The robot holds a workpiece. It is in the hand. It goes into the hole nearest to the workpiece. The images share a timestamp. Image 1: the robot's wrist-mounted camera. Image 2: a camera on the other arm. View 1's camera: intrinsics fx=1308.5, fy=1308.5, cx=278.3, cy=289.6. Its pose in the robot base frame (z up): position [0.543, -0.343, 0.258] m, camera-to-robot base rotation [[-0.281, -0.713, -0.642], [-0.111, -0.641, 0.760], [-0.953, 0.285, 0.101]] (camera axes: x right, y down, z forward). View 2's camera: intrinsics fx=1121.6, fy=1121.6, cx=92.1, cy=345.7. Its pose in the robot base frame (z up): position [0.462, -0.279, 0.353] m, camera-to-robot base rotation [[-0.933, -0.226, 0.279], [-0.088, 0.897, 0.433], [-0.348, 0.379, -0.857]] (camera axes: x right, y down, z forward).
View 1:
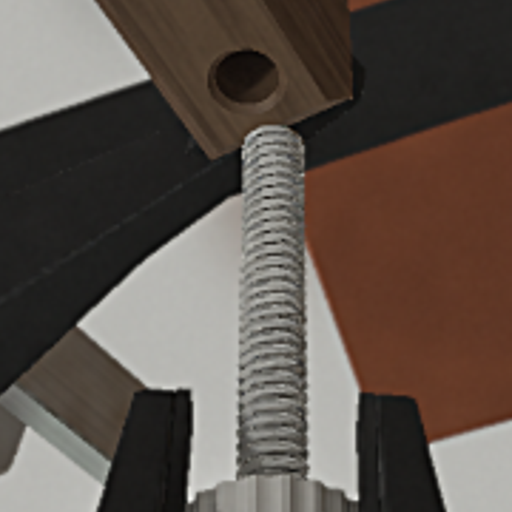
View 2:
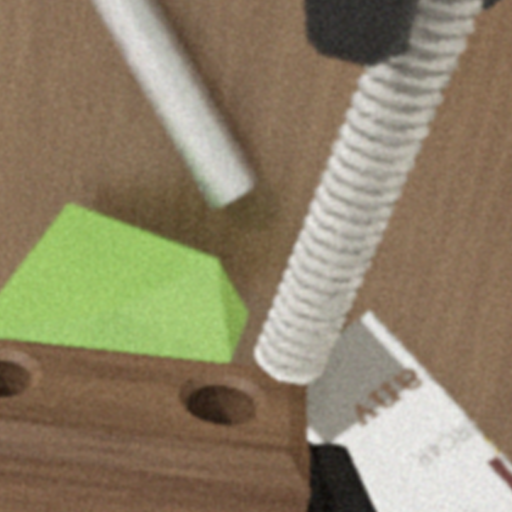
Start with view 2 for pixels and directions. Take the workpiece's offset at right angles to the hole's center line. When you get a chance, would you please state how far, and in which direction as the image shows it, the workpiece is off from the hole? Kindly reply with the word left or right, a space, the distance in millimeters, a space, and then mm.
right 5.0 mm
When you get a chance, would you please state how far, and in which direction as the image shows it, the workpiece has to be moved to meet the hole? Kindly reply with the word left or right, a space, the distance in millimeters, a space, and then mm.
left 5.0 mm
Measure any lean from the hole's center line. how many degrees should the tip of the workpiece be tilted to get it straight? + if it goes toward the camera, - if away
+4°
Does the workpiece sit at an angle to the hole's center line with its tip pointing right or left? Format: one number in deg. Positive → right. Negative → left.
-10
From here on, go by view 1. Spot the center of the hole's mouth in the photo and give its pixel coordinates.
(246, 81)
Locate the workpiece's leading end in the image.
(273, 144)
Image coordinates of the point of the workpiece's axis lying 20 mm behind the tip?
(273, 312)
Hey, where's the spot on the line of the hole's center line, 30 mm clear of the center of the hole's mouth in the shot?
(234, 290)
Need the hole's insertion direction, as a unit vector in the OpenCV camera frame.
[0.02, -0.67, 0.74]
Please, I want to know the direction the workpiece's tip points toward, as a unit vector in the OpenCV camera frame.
[0.00, -0.80, 0.60]
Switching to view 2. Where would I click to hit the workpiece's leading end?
(287, 362)
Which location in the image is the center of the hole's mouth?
(222, 398)
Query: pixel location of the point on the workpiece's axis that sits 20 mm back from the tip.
(372, 157)
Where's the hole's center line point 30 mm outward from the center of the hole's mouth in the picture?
(266, 60)
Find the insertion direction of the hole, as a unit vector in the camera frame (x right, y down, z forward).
[-0.04, 0.84, 0.54]
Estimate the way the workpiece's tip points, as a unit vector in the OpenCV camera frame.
[-0.20, 0.76, 0.62]
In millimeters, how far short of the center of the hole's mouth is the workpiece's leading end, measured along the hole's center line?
4.3 mm
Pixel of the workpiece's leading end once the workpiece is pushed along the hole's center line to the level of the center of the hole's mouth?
(281, 403)
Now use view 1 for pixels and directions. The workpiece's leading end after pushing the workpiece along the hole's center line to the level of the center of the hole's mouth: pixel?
(274, 118)
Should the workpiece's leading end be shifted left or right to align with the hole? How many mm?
2.9 mm left
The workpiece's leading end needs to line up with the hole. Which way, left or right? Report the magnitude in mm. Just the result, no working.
2.9 mm left
